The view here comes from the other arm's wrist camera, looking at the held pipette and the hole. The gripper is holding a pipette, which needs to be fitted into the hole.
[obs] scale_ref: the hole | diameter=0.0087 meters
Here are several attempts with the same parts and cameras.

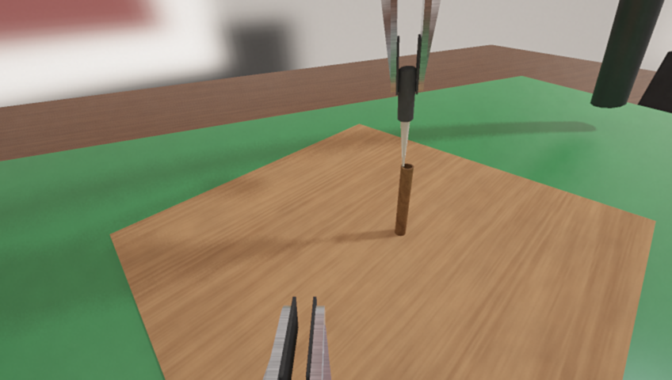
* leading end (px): [403, 166]
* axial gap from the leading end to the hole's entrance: 0 mm

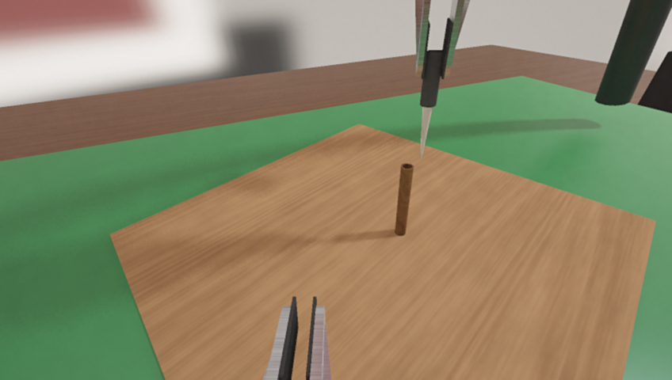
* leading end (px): [420, 157]
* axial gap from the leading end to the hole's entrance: 9 mm

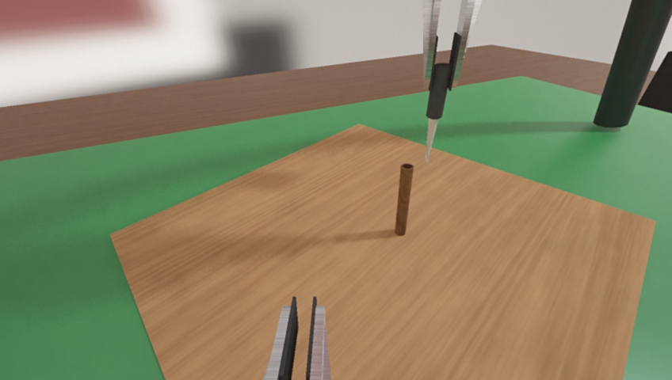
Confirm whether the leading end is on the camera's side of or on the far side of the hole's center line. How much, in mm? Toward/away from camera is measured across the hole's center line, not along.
far side, 8 mm
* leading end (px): [425, 163]
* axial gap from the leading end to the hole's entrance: 0 mm
